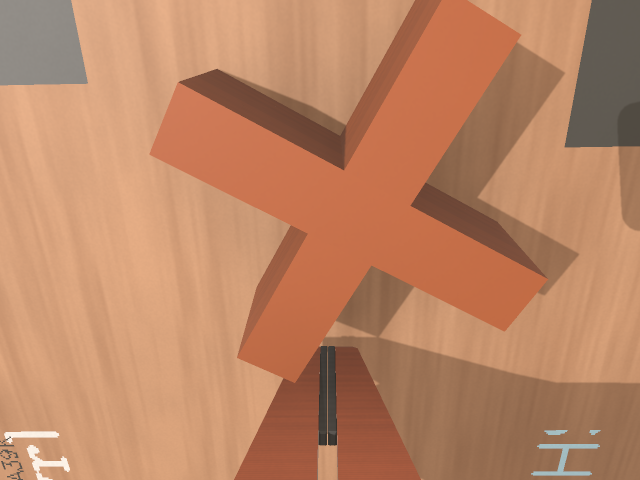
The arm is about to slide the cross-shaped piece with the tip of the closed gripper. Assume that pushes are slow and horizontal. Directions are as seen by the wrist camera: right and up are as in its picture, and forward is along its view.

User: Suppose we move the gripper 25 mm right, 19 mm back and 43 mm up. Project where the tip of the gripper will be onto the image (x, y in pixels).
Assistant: (433, 191)

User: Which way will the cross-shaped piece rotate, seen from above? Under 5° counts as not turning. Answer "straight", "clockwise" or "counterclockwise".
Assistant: counterclockwise

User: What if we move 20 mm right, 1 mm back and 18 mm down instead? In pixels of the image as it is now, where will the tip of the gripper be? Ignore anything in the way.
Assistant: (397, 417)
